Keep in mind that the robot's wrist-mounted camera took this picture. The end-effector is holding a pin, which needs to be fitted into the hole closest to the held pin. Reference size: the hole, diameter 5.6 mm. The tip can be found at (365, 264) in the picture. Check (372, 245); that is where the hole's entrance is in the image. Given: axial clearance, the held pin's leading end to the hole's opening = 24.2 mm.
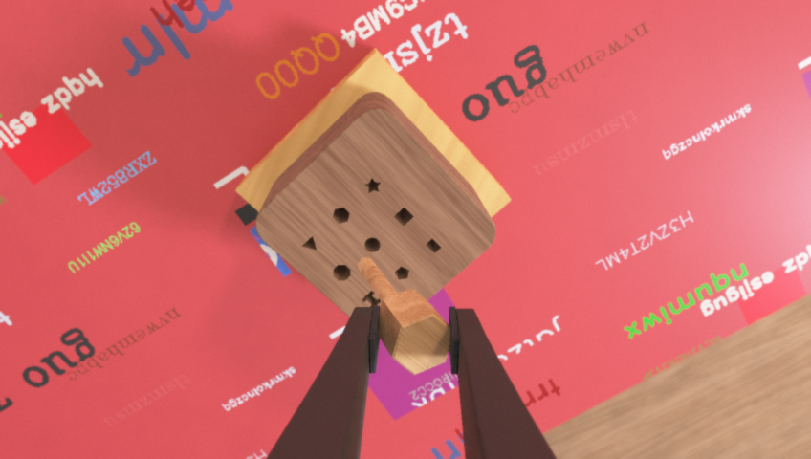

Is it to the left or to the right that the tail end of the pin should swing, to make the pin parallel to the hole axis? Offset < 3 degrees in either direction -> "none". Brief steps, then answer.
Tip at (365, 264)
50 mm back along its center line: (421, 340)
If it were straight, that would be at (365, 350)
The difference has a component of 56.0 px to the right
At about 4.2 px/mm, that's 56.0 / 4.2 = 13.3 mm
Its tail end leans asin(13.3 / 50) = 15° that way, so its tip points to the left
Answer: left
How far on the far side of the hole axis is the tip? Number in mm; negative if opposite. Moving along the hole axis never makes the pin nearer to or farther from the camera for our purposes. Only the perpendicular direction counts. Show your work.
Tip at (365, 264), hole at (372, 245)
Gap along the axis ≈ 24.2 mm
Pushed straight in, it lands at (365, 237)
Its miss has a component of 7.9 px nearer to the camera
Scale that way ≈ 2.64 px/mm
Offset = 7.9 / 2.64 = 3.0 mm
Answer: -3.0
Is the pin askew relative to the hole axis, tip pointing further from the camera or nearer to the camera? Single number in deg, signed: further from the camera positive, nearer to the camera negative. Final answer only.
1
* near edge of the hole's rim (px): (372, 237)
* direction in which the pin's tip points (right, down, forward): [-0.33, -0.31, 0.89]
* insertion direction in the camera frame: [-0.07, -0.35, 0.94]
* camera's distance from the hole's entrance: 21.4 cm
